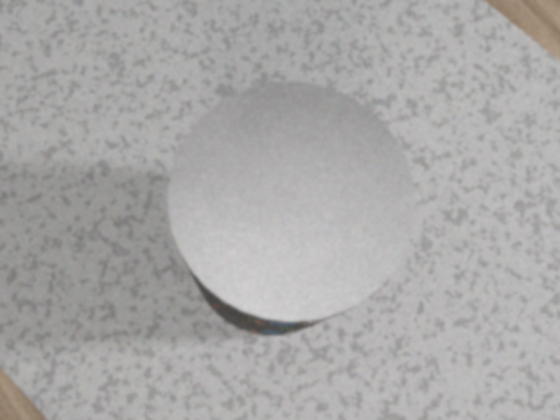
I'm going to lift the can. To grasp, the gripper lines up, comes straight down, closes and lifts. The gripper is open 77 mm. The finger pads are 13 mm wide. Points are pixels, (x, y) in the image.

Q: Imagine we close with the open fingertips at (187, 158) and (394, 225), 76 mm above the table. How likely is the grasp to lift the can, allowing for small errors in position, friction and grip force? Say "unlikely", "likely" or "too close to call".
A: likely
